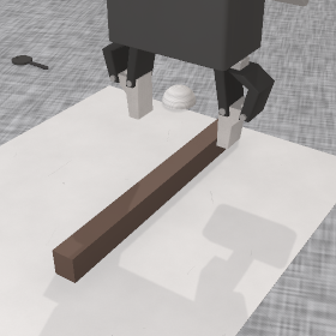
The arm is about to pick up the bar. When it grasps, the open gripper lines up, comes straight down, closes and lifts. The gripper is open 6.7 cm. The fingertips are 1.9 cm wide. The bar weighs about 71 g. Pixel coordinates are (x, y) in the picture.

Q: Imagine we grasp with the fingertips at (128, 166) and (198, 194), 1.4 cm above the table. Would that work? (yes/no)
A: yes
